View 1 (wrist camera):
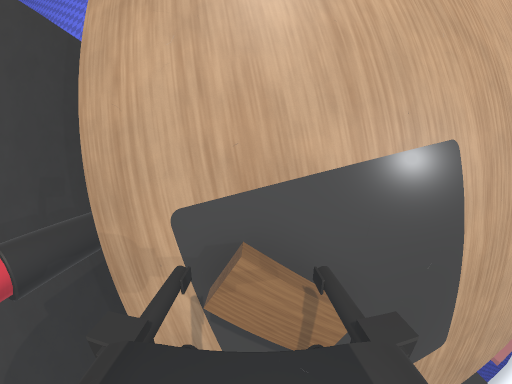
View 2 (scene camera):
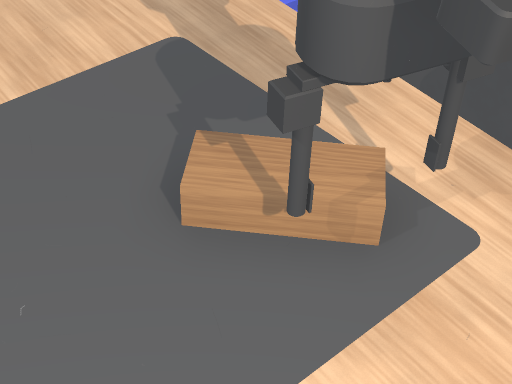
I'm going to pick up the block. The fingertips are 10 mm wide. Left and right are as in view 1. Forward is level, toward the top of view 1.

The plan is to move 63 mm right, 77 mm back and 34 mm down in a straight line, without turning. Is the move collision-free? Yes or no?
No
